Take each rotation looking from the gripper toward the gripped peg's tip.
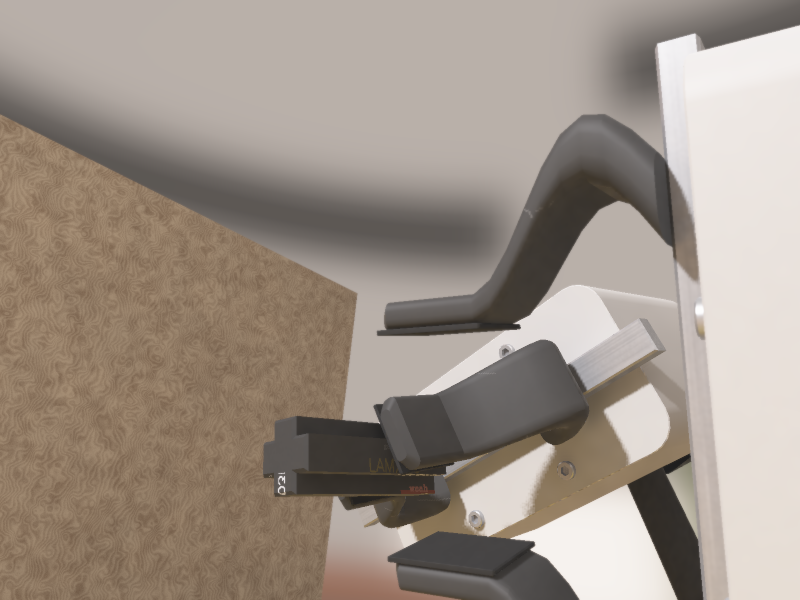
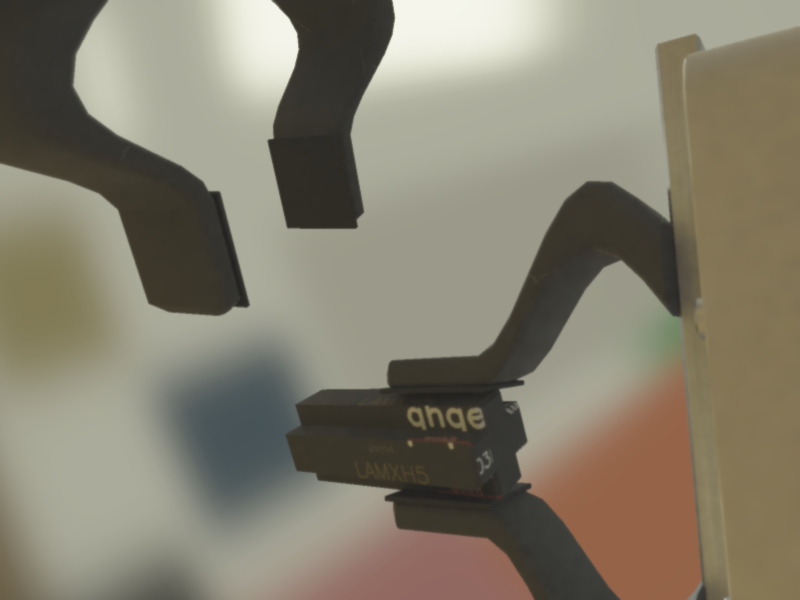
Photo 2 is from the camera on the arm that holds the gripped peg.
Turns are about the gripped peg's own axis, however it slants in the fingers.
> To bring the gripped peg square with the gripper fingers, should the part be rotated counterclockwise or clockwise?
clockwise
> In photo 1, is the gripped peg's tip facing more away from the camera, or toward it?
toward
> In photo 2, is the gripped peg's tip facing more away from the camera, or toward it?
away
